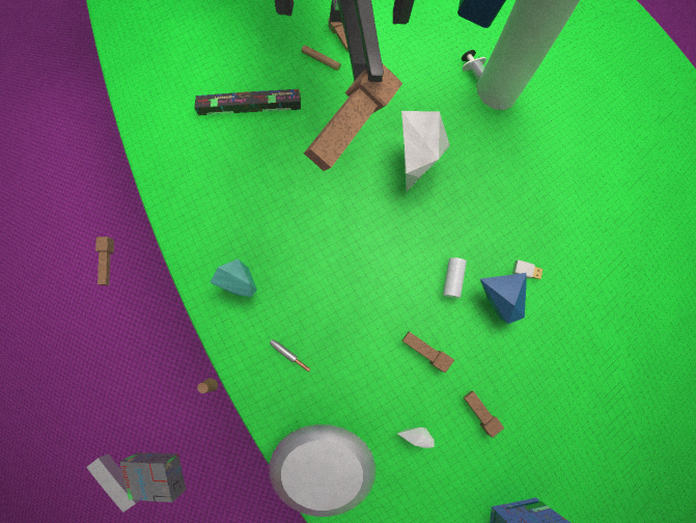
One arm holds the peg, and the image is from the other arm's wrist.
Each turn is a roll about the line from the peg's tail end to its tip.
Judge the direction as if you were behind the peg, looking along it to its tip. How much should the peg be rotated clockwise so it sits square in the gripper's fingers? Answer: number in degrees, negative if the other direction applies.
24

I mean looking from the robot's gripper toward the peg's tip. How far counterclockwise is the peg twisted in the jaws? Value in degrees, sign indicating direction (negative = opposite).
24
